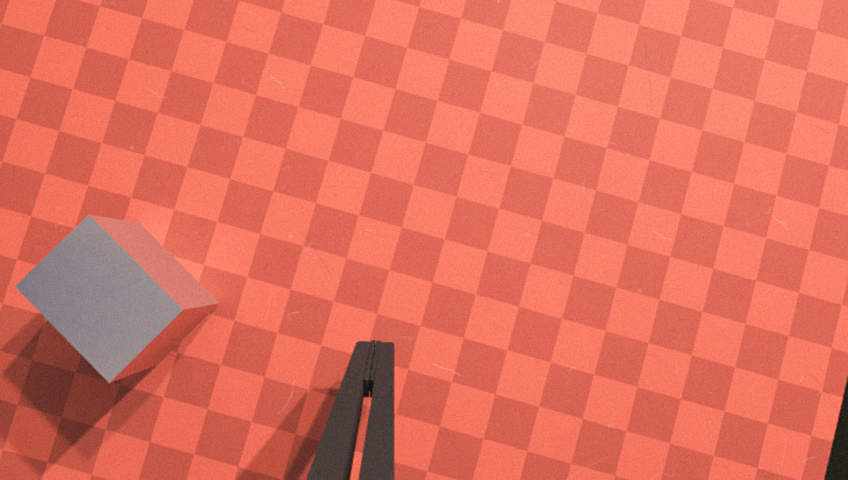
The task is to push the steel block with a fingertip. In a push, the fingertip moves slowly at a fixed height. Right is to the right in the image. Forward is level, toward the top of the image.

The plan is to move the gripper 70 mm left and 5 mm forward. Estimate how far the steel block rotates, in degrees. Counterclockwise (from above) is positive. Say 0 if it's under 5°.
-39

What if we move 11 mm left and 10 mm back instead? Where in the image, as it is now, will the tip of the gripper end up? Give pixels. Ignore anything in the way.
[332, 388]
